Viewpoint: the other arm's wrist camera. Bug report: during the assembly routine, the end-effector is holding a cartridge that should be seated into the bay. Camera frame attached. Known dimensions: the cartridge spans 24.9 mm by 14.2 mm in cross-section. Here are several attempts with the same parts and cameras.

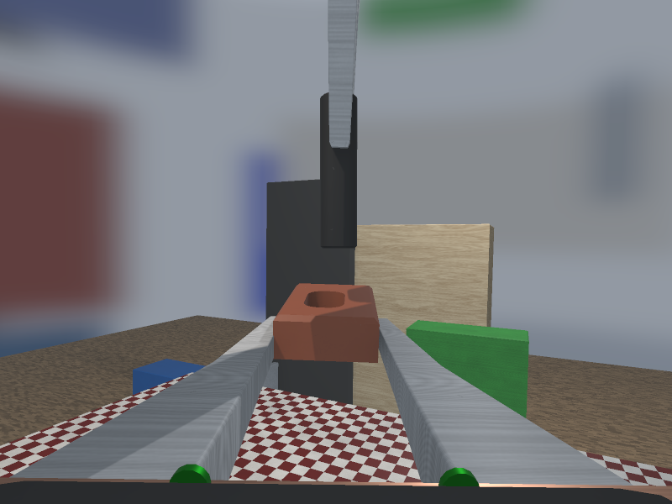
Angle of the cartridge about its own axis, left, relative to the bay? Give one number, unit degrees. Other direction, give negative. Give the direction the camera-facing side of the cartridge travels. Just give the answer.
0.0
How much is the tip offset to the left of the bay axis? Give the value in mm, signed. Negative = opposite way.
-5
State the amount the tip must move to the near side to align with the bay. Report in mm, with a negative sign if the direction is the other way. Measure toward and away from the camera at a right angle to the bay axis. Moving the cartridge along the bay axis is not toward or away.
-1
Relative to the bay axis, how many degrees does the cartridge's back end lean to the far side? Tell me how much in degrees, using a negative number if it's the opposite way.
6.5
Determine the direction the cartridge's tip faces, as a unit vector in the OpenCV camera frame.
[0.00, 1.00, 0.04]

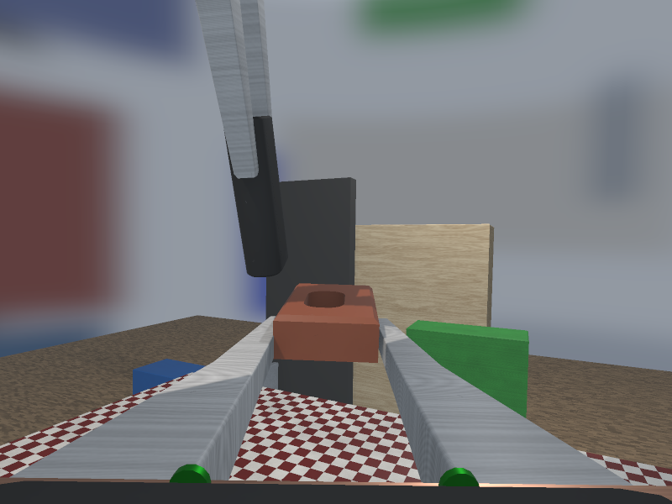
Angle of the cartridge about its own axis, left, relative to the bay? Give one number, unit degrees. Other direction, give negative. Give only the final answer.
0.6
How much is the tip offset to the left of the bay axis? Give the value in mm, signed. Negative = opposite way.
23
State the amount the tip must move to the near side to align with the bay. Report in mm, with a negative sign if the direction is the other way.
3
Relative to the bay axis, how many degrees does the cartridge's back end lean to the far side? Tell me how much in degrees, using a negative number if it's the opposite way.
-11.4
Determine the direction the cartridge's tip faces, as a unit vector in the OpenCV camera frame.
[0.07, 0.93, 0.36]

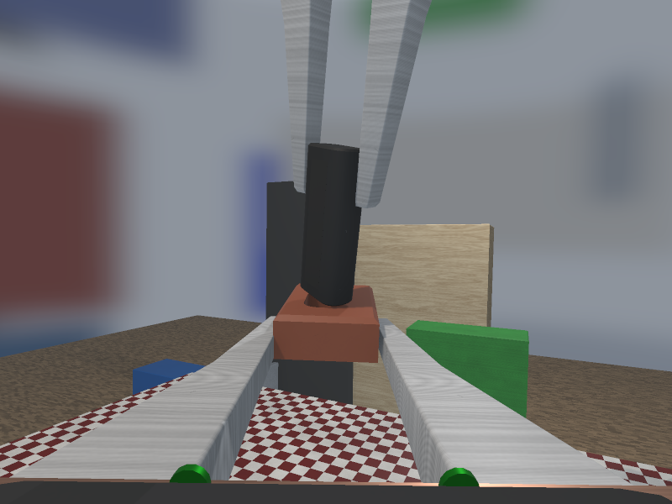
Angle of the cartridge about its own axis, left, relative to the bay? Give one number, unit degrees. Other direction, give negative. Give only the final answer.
-37.6
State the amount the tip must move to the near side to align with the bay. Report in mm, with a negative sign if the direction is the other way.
-3
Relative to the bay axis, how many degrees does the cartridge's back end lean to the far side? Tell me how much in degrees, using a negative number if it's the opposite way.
-10.5
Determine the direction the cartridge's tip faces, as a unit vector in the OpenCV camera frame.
[-0.08, 0.94, 0.33]

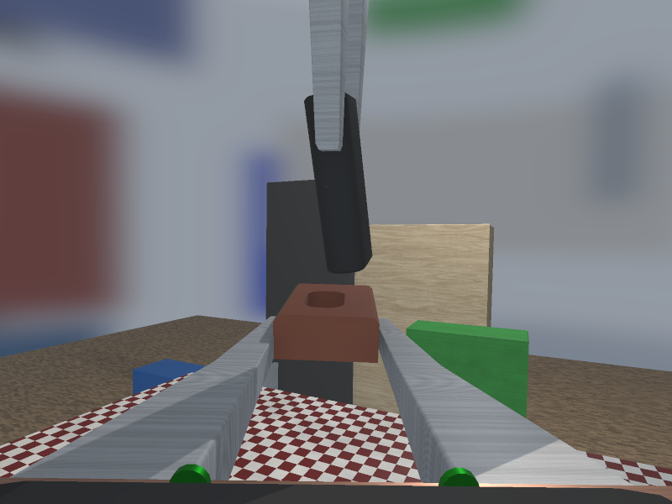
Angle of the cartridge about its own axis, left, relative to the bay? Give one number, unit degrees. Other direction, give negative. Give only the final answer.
11.8
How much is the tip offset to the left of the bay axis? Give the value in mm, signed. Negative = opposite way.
-10
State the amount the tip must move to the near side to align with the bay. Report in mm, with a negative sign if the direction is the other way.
-15
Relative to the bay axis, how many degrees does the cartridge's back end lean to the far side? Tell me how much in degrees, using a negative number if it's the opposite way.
-5.0
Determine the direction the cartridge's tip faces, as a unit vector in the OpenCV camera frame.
[0.12, 0.96, 0.24]

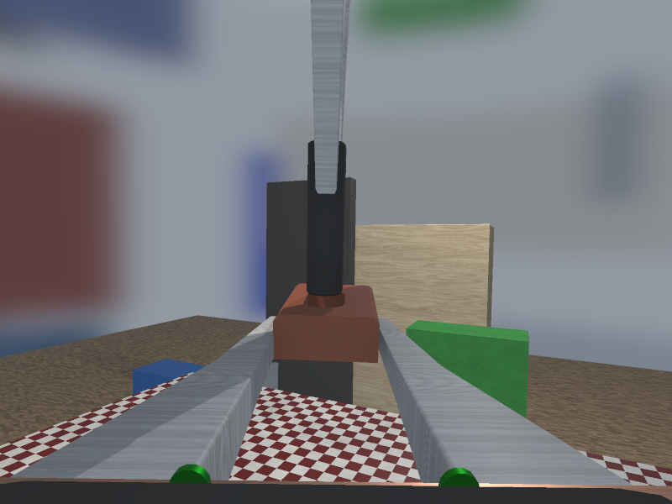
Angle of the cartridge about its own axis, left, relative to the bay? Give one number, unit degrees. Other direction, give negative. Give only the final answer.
0.0
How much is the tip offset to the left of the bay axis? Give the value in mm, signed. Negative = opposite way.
0
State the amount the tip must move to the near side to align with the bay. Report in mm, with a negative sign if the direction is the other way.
0
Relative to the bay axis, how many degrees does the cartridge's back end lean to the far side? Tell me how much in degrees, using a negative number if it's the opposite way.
0.0
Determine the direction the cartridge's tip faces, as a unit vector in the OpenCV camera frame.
[-0.02, 0.99, 0.16]
